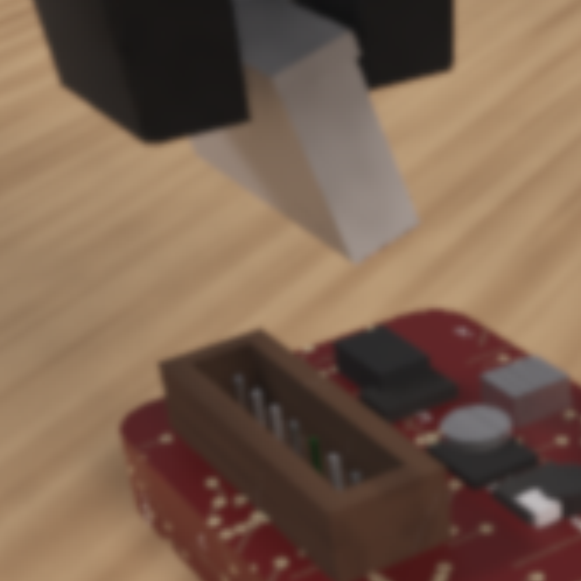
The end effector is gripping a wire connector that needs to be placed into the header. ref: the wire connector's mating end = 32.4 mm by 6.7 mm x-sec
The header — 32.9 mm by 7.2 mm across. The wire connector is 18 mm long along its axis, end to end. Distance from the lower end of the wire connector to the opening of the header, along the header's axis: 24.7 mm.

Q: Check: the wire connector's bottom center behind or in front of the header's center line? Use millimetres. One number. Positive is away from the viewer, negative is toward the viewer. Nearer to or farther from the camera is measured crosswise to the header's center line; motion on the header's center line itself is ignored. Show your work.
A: Bottom at (300, 189), header at (291, 410)
Gap along the axis ≈ 24.7 mm
Pushed straight in, it lands at (333, 425)
Its miss has a component of 19.7 px toward the viewer
Scale that way ≈ 4.89 px/mm
Offset = 19.7 / 4.89 = 4.0 mm
Answer: -4.0
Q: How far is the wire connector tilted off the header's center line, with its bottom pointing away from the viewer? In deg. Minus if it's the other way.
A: 7
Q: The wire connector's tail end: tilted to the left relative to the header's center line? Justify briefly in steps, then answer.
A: Bottom at (300, 189)
10 mm back along its center line: (256, 91)
If it were straight, that would be at (285, 79)
The difference has a component of 30.3 px to the left
At about 11.68 px/mm, that's 30.3 / 11.68 = 2.6 mm
Its tail end leans asin(2.6 / 10) = 15° that way, so its bottom points to the right
Answer: yes
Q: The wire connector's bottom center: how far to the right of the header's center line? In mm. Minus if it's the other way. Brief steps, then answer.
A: Bottom at (300, 189), header at (291, 410)
Gap along the axis ≈ 24.7 mm
Pushed straight in, it lands at (333, 425)
Its miss has a component of 39.2 px to the right
Scale that way ≈ 10.08 px/mm
Offset = 39.2 / 10.08 = 3.9 mm
Answer: 3.9
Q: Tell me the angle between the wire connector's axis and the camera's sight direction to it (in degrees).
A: 63°
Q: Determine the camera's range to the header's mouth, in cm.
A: 15.4 cm
